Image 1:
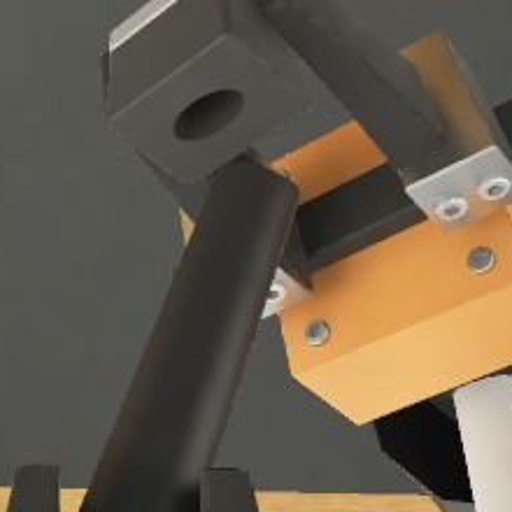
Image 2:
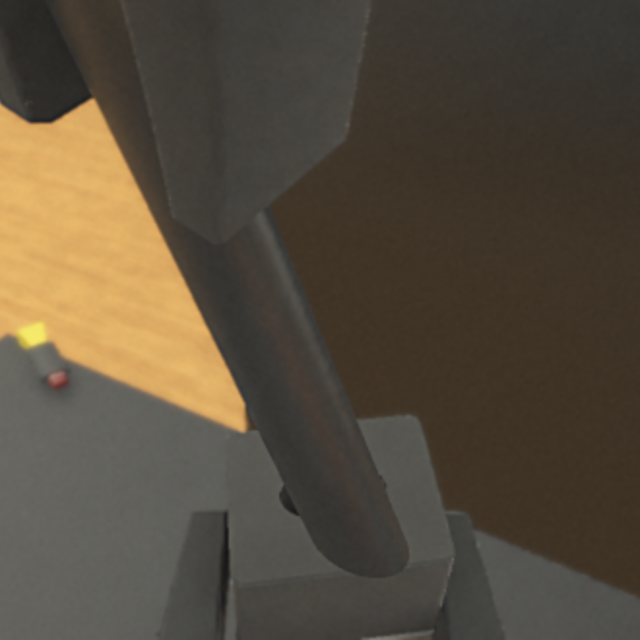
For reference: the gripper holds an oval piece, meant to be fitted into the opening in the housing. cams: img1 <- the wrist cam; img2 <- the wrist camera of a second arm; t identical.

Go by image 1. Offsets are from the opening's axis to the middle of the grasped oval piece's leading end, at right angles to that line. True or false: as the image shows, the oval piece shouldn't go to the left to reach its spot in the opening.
False
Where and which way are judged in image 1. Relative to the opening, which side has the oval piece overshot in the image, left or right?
Right
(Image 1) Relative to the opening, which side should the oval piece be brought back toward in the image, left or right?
Left
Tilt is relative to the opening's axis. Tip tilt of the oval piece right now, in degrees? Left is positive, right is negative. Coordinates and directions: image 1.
-21°
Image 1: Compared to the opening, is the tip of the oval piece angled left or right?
Right.
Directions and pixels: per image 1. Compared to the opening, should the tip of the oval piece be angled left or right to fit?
Left.
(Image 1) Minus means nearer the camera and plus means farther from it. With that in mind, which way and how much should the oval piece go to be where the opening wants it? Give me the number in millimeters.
-7.6 mm
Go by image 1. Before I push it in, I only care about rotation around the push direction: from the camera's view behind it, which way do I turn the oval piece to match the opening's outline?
Counterclockwise
